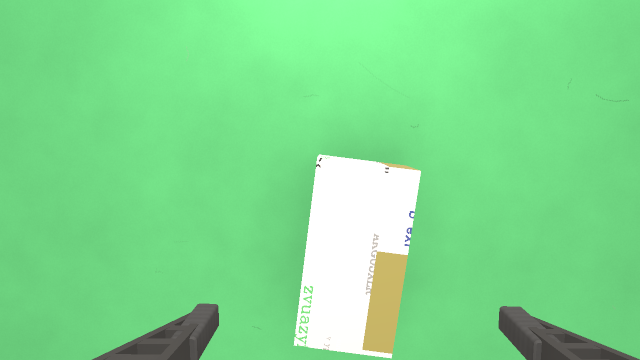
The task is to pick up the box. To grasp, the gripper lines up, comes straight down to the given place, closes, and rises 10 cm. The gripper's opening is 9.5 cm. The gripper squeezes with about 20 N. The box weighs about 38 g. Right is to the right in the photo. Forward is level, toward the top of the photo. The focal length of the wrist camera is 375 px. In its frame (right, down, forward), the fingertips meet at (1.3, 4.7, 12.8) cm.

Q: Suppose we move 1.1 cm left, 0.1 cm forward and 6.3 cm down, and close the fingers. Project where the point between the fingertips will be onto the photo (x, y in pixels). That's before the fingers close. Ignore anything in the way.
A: (326, 255)

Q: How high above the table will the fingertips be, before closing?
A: 2.2 cm

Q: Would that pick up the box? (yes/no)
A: yes
